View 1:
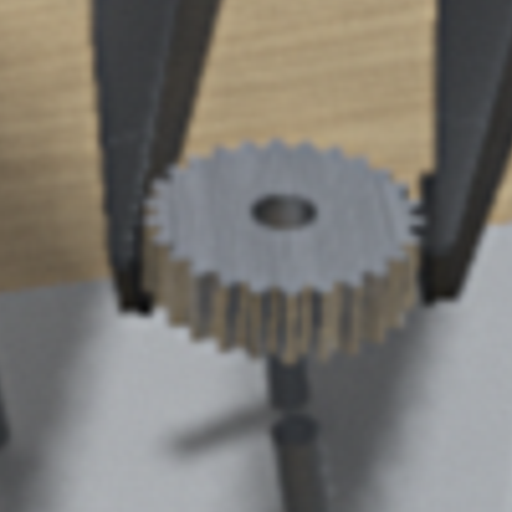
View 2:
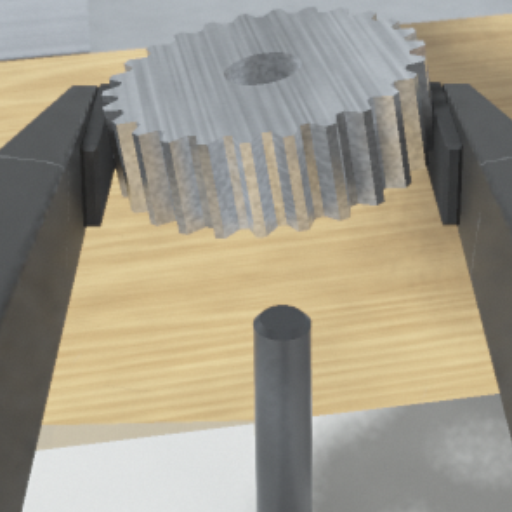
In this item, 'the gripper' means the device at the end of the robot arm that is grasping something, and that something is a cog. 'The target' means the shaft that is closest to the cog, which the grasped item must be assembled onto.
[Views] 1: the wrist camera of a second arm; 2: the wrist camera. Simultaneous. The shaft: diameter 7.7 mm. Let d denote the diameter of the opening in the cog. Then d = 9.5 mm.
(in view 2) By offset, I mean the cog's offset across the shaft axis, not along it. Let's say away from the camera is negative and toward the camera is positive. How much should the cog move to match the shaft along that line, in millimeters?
-2.5 mm

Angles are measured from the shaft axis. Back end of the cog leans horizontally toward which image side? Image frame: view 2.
Left

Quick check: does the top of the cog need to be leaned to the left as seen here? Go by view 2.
No.

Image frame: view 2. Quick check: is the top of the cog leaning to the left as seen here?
Yes.
